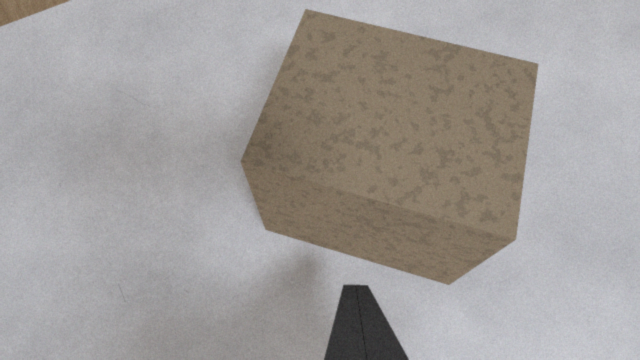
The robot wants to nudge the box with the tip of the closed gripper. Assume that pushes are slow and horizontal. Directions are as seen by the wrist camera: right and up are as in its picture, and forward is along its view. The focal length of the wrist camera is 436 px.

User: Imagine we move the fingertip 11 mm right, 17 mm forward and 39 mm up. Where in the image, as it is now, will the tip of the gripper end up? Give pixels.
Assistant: (383, 165)

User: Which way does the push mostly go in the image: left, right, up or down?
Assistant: up

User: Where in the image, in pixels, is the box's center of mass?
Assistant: (383, 158)

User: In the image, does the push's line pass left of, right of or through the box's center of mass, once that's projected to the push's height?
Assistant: Through it

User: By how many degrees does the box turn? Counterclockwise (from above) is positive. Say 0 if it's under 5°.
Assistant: 0

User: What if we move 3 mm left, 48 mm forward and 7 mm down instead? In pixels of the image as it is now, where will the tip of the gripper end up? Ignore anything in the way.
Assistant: (337, 281)
